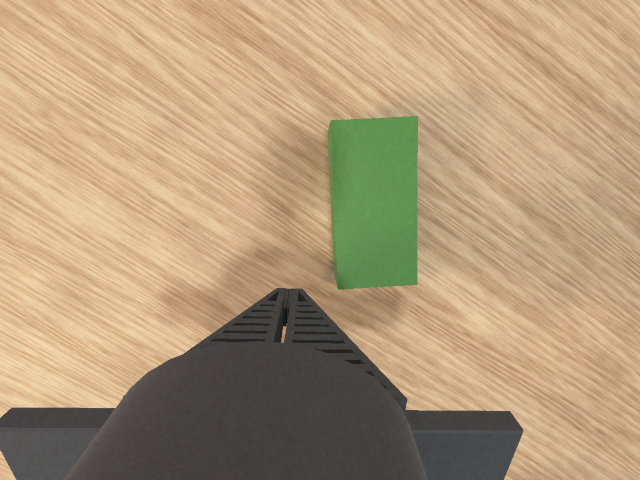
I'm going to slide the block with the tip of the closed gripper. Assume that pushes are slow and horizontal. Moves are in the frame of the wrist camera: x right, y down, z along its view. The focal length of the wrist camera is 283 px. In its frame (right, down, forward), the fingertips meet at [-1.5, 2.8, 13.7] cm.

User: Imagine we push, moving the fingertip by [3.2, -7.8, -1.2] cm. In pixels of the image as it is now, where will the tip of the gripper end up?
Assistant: [358, 125]

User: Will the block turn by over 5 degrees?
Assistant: Yes

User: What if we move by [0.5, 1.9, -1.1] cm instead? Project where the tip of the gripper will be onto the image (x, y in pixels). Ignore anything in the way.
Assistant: [298, 345]

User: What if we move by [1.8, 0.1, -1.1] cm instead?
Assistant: [328, 304]
